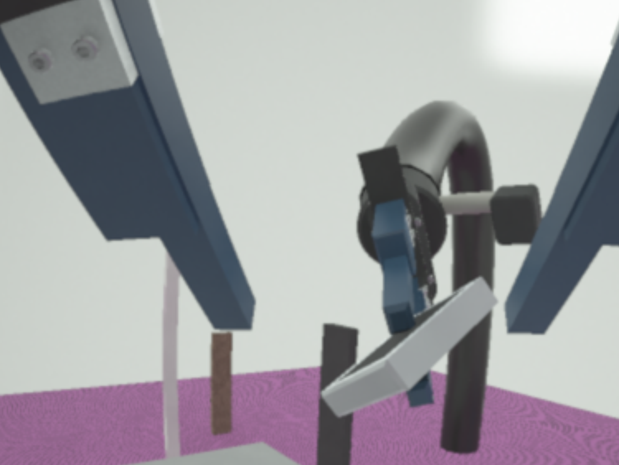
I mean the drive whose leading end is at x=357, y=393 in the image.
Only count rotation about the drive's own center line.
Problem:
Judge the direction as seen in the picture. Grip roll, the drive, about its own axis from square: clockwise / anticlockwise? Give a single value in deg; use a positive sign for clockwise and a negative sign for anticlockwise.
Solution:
-31
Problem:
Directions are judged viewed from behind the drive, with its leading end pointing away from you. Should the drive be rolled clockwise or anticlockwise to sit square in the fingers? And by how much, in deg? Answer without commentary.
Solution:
Anticlockwise, 31 deg
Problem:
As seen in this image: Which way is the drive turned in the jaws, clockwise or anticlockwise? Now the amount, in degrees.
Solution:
Anticlockwise, 31 deg
